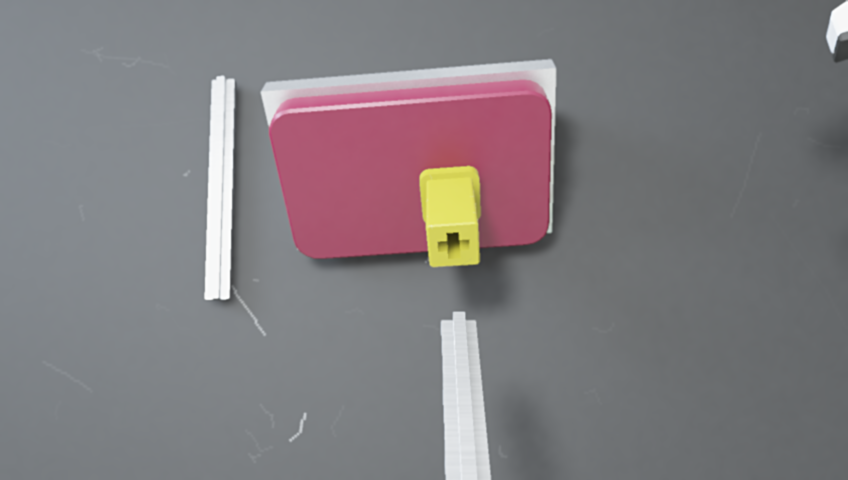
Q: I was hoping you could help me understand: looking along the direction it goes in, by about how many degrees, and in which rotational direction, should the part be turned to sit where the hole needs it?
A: 5° counterclockwise

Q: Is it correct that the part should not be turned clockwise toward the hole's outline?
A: Yes

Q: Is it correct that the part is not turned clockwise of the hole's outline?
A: No
